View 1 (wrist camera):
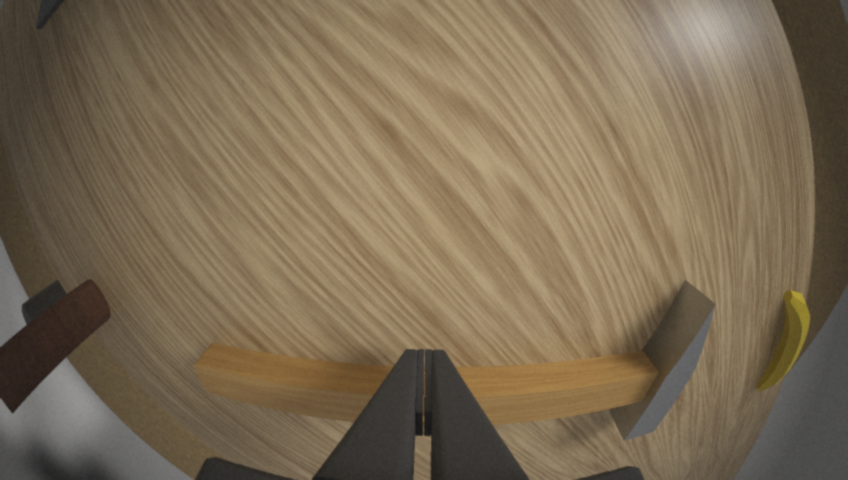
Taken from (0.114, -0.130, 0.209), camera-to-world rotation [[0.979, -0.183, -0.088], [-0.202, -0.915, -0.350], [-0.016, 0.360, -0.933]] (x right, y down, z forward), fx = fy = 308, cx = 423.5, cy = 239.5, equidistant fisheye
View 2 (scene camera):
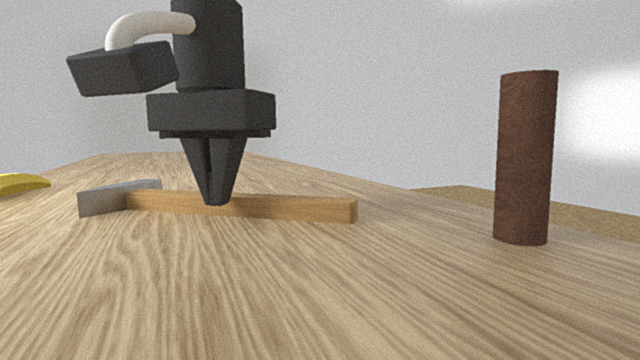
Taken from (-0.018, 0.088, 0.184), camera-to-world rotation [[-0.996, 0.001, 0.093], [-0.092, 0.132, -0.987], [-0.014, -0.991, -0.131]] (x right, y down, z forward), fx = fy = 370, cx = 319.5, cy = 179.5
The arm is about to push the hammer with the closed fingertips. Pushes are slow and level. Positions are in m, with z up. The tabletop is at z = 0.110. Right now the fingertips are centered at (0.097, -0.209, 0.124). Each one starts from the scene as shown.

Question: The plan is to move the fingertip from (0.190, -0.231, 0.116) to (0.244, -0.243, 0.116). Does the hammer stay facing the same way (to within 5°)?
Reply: No.

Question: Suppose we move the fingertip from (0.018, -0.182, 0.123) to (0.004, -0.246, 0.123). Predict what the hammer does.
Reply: It slides, and turns counterclockwise by about 15° (seen from above).

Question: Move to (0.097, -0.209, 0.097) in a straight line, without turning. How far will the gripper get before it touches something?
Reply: About 0.015 m
